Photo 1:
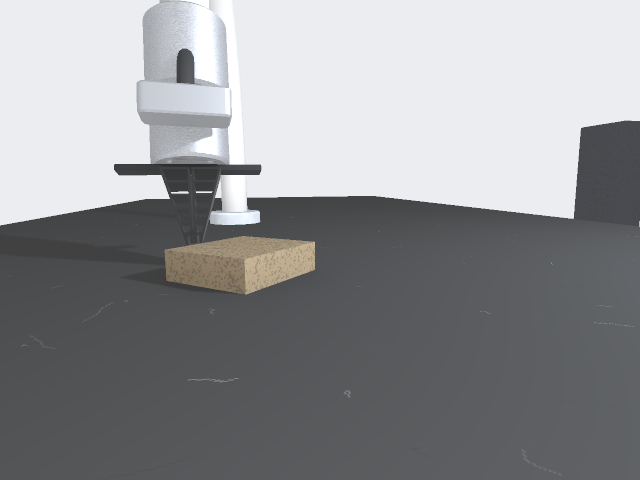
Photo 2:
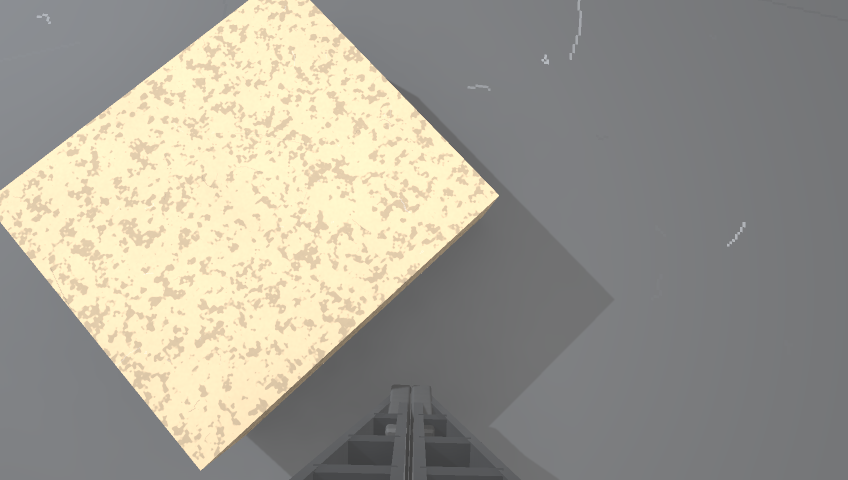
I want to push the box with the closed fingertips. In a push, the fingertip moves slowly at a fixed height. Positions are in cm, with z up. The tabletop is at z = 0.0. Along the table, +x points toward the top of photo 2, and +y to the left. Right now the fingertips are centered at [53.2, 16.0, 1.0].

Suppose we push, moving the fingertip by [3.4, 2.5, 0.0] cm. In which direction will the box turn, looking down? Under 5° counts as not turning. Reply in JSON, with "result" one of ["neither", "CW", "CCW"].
{"result": "neither"}

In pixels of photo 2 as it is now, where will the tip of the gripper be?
[313, 284]

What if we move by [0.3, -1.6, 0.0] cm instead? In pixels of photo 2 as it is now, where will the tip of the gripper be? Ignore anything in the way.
[476, 407]
